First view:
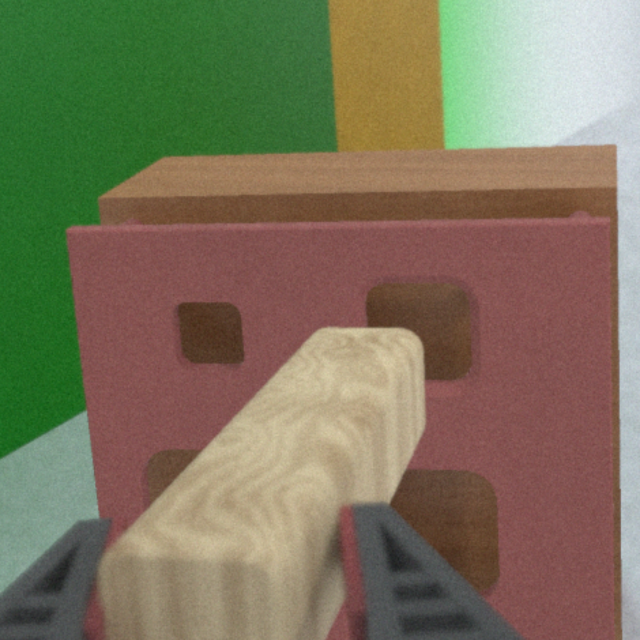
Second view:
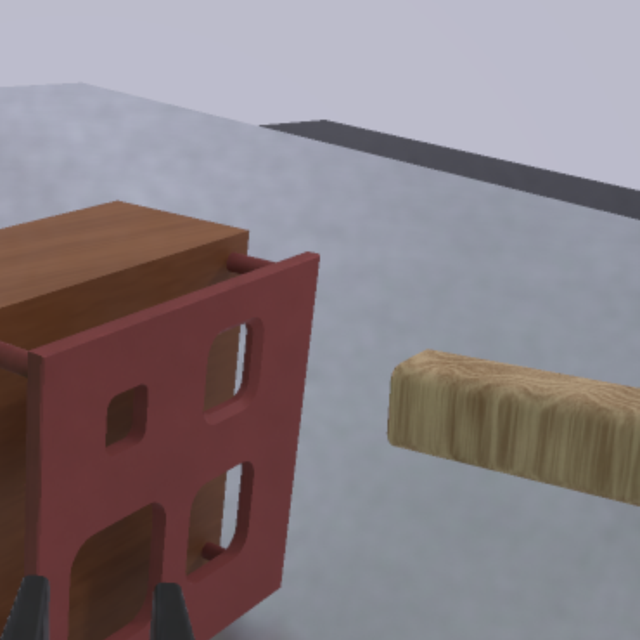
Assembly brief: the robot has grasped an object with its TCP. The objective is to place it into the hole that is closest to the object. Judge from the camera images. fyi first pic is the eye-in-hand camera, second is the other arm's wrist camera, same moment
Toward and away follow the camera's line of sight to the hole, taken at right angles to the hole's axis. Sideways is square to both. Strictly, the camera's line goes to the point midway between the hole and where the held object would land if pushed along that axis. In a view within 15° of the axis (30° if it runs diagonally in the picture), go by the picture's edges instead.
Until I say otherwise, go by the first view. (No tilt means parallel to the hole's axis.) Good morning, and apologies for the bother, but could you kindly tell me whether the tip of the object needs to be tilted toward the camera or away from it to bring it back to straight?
Toward
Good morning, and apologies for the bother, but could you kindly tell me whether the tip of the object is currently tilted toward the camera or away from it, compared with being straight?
Away
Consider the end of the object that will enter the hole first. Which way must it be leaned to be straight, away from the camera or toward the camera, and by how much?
Toward the camera, 4°
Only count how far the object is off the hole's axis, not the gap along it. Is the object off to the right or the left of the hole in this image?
The left
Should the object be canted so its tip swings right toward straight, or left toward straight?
Left
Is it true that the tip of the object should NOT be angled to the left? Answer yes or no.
no
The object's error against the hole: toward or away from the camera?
Toward
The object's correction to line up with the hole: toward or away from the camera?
Away
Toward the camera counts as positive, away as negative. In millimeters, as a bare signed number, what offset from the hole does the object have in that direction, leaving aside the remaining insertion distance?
6
